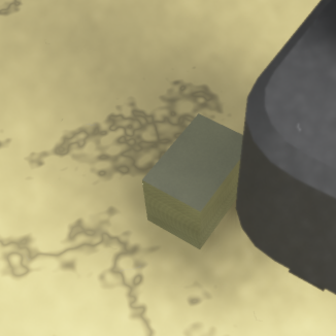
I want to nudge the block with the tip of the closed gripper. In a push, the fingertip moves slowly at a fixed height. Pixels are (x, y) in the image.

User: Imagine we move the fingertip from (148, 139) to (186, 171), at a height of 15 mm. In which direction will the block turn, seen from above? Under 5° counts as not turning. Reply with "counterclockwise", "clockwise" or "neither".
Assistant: neither
